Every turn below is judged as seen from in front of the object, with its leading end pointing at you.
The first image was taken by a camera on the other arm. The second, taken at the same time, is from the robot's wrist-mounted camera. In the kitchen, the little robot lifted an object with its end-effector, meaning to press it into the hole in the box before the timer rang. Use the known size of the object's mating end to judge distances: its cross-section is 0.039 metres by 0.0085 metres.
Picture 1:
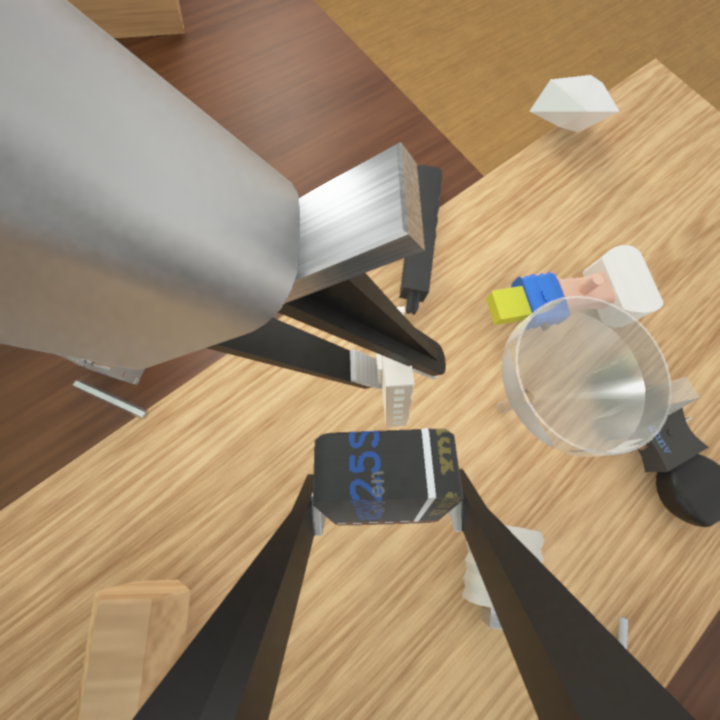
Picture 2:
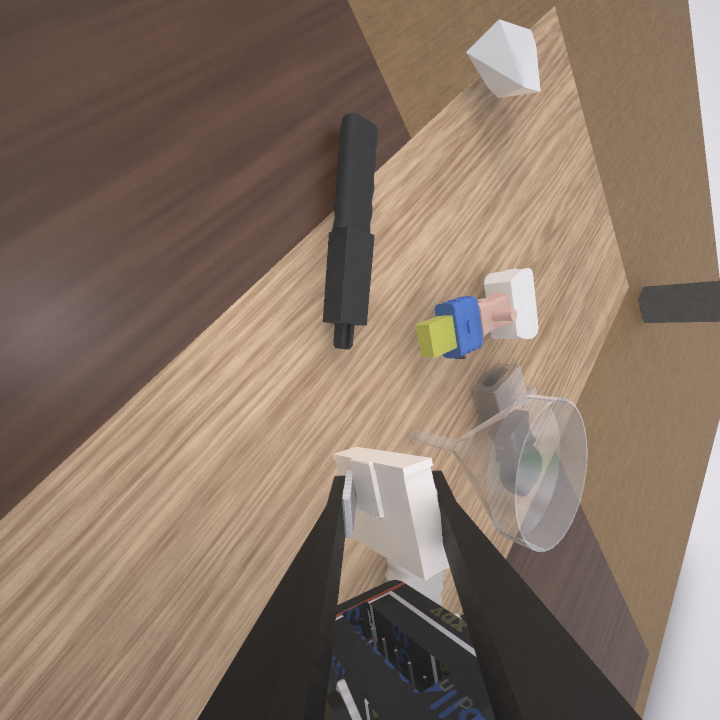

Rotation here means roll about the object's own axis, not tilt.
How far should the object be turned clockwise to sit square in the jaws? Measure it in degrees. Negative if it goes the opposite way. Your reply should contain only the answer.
-32
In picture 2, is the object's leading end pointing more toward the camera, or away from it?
Away
